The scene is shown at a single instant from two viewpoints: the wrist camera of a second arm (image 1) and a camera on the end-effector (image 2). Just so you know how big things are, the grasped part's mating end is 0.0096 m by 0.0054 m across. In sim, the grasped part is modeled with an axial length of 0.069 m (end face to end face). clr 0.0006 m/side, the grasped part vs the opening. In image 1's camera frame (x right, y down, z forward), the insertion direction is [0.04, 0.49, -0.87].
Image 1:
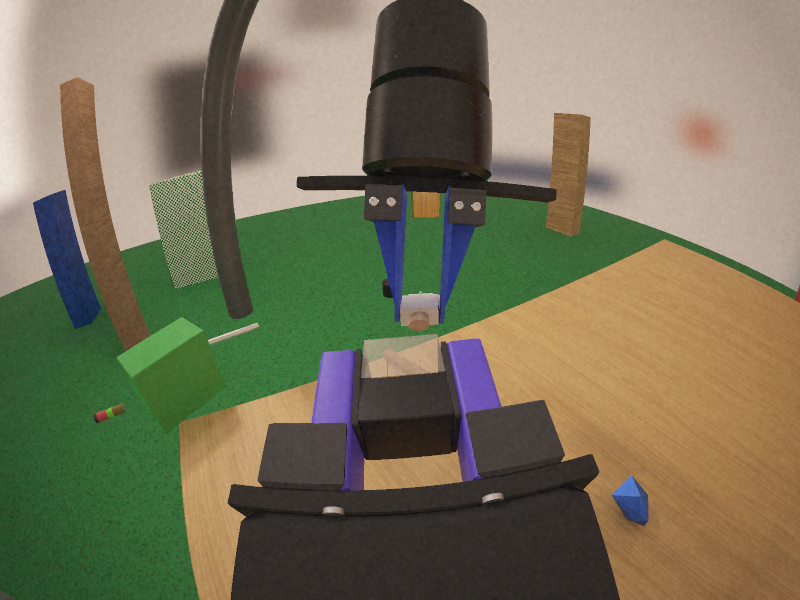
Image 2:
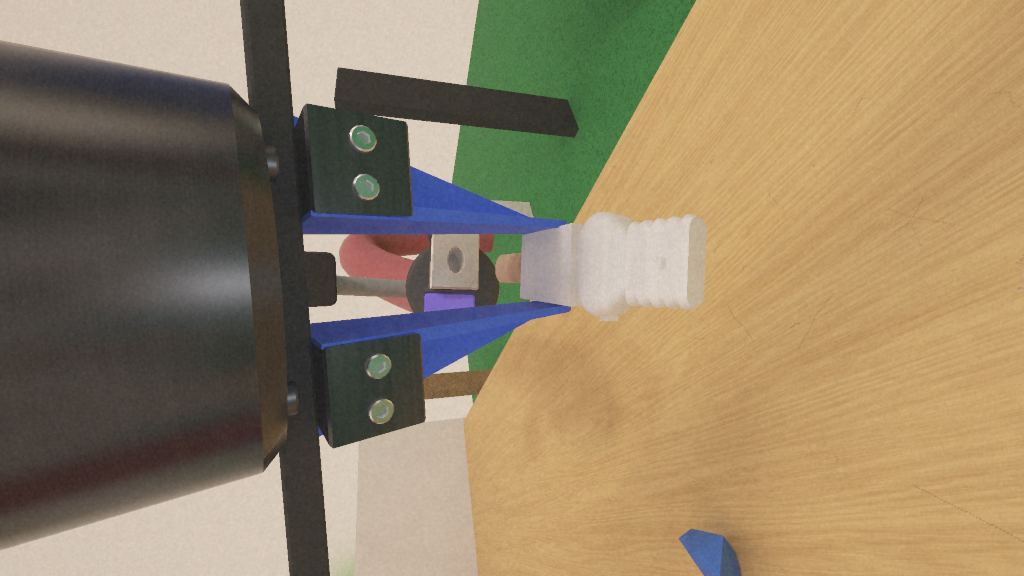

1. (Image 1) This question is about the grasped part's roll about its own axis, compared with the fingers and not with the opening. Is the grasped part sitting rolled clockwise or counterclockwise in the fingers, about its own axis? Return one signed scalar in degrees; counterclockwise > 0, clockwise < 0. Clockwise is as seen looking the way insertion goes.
-6
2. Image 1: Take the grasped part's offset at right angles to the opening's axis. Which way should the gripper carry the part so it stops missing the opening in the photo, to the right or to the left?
It should carry it to the left.
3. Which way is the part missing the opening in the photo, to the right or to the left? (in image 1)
It's missing it to the right.
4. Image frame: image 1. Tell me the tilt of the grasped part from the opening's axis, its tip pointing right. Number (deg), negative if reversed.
-4
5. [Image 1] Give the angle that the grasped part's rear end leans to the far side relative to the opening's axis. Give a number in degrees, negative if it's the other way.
21
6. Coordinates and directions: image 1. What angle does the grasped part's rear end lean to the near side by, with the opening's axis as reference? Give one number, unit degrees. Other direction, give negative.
-21
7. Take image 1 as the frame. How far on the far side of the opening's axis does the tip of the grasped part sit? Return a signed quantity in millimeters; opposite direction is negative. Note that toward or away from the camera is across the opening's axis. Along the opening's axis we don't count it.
12
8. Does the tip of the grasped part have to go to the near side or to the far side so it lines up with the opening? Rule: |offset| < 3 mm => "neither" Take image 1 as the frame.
Near side
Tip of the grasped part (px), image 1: [418, 325]
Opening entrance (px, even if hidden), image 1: [402, 358]
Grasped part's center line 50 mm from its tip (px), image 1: [420, 304]
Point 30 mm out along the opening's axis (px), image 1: [399, 311]
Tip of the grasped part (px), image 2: [501, 268]
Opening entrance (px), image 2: [456, 260]
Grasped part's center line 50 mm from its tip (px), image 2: [619, 264]
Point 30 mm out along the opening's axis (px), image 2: [465, 247]
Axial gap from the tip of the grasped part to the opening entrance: 35 mm
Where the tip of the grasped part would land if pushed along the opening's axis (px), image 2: [483, 279]
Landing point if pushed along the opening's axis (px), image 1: [426, 380]
